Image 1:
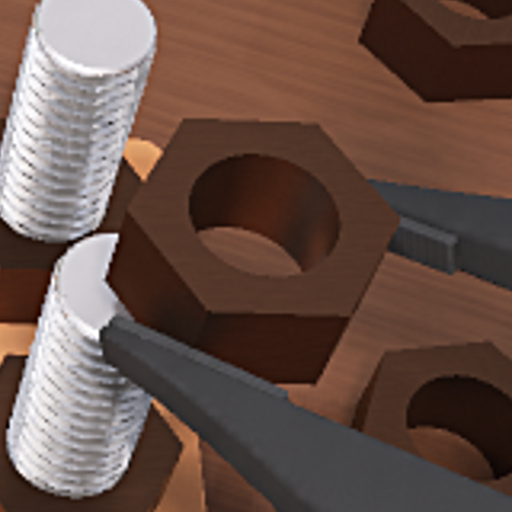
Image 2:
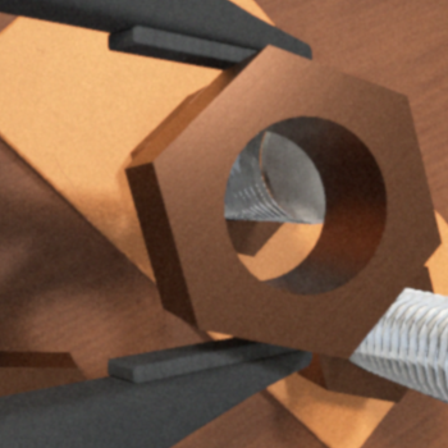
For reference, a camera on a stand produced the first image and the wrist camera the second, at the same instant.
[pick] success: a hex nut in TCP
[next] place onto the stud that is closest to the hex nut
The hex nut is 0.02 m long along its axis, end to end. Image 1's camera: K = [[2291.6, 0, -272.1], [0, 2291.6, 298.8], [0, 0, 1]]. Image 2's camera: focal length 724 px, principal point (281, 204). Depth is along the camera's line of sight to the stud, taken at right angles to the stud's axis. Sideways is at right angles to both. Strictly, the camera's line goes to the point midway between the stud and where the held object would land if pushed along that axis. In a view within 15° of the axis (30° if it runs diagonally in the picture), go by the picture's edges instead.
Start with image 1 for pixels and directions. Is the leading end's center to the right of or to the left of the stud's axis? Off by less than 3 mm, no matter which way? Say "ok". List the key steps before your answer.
Leading end at (235, 286), stud at (122, 285)
Gap along the axis ≈ 8.9 mm
Pushed straight on, it lands at (223, 315)
Its miss has a component of 105.2 px to the right
Scale that way ≈ 5.93 px/mm
Offset = 105.2 / 5.93 = 17.7 mm
Answer: right

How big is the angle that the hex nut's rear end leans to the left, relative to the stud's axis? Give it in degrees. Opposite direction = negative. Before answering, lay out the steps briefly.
Leading end at (235, 286)
20 mm back along its center line: (263, 215)
If it were straight, that would be at (264, 216)
The difference has a component of 0.8 px to the left
At about 6.36 px/mm, that's 0.8 / 6.36 = 0.1 mm
Its rear end leans asin(0.1 / 20) = 0° that way
Answer: 0
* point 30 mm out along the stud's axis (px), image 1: (158, 180)
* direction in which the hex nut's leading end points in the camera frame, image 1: [-0.04, 0.56, 0.83]
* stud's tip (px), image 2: (321, 159)
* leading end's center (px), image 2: (257, 205)
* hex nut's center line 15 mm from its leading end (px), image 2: (293, 205)
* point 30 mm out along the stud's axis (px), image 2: (411, 148)
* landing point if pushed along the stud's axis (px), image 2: (239, 205)

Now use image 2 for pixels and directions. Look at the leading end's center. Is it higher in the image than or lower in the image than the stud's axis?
lower

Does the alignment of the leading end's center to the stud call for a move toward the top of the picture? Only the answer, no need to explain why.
yes
